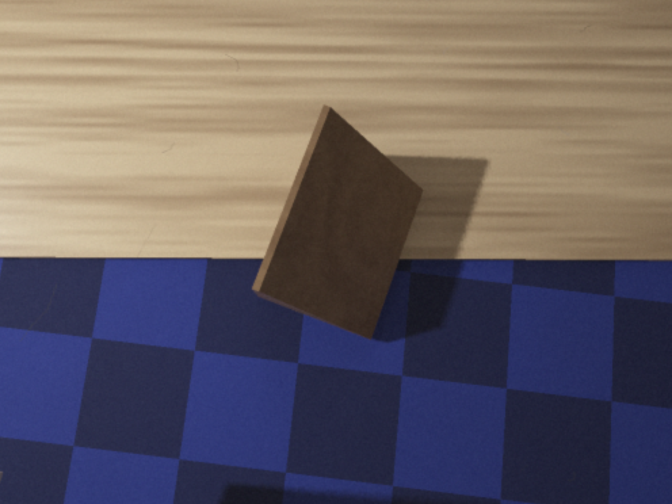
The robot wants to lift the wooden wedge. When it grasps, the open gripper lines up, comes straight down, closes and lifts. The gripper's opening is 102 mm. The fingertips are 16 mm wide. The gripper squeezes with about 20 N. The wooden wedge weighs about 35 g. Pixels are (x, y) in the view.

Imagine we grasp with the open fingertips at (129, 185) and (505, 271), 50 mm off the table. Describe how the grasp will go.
The fingers miss it, and close on air.
